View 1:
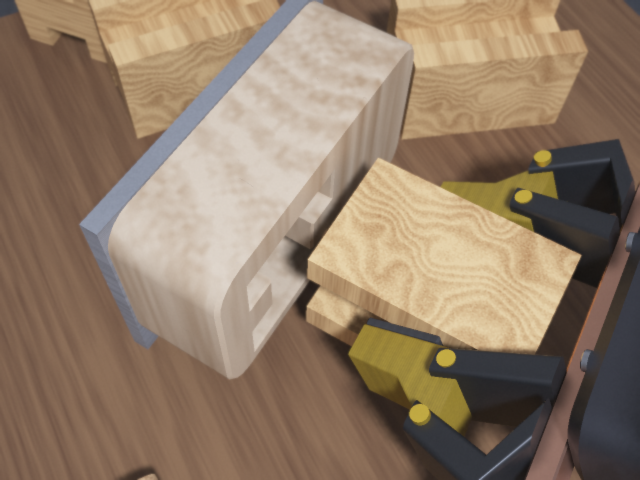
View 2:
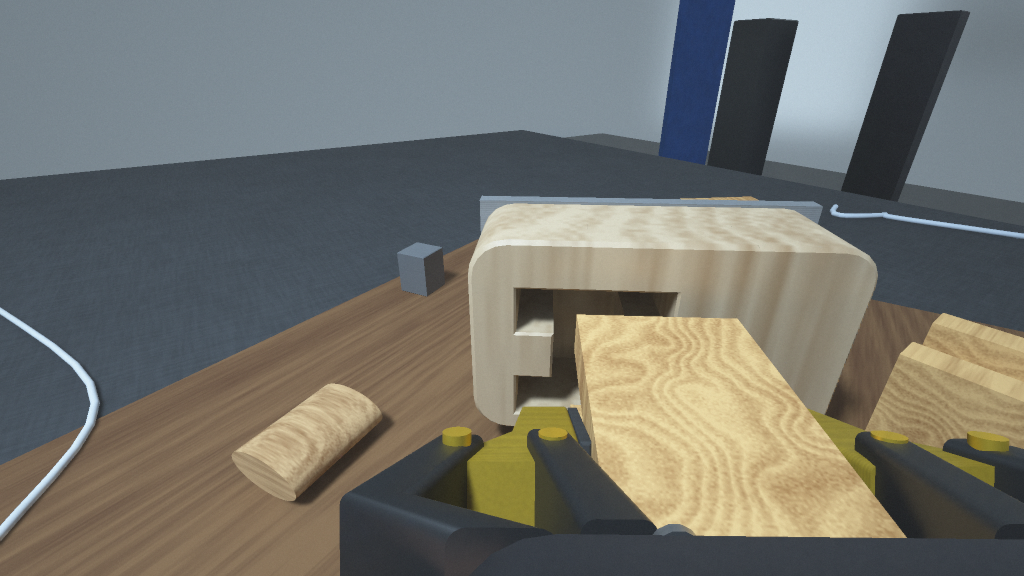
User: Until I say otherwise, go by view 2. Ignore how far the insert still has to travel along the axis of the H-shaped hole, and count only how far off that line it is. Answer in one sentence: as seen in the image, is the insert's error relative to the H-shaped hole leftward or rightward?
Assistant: Its error is rightward.

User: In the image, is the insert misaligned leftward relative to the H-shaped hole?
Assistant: No

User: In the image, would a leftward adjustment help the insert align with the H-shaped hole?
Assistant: Yes

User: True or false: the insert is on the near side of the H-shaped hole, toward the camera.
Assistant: False

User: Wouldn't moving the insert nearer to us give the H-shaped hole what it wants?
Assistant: Yes
